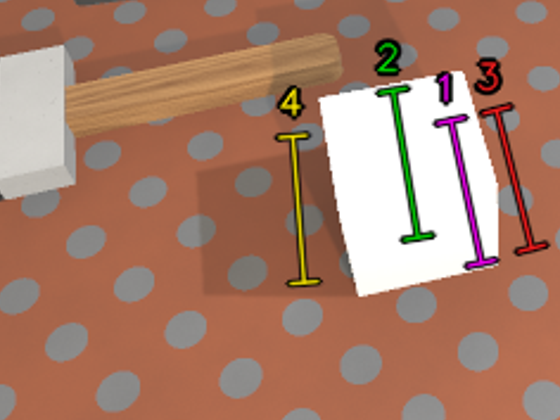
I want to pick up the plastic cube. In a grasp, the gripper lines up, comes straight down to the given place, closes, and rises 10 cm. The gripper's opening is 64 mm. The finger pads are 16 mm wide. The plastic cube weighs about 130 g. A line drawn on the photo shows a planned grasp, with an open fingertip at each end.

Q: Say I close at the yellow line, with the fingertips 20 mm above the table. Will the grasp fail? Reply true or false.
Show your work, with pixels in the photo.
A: Open fingertips: (292, 136) and (304, 282)
Way in: clear.
Between the pads: nothing. They close 6 mm to the side of it.
Answer: true
